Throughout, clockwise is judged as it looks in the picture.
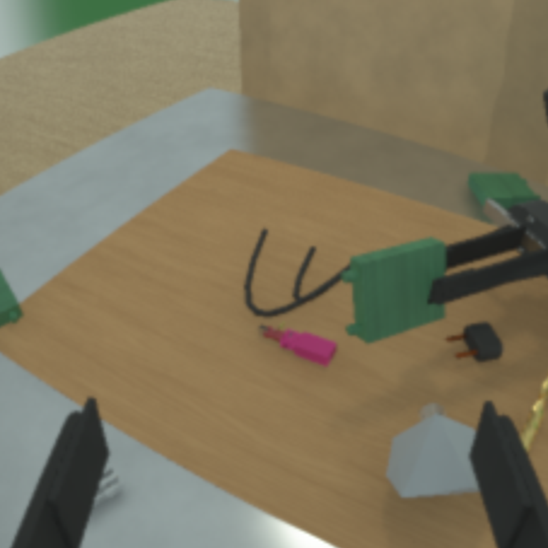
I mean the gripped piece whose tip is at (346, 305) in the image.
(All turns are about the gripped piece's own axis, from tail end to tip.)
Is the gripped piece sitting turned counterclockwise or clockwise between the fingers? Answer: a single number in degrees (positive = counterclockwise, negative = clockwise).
20
